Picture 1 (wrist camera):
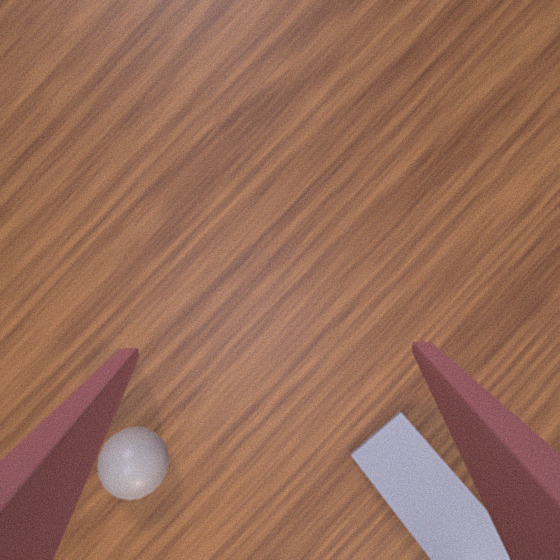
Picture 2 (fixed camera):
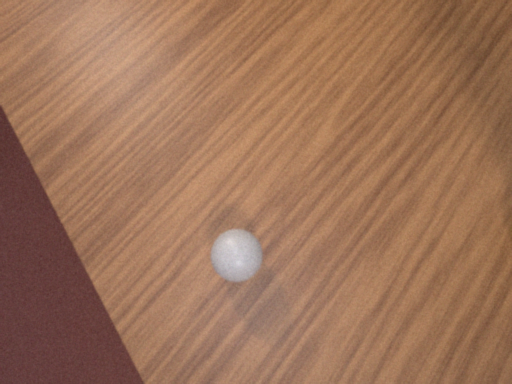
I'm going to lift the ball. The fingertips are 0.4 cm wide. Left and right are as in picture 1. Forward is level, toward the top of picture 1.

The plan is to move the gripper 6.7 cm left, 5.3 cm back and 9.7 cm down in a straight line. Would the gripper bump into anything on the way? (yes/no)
no
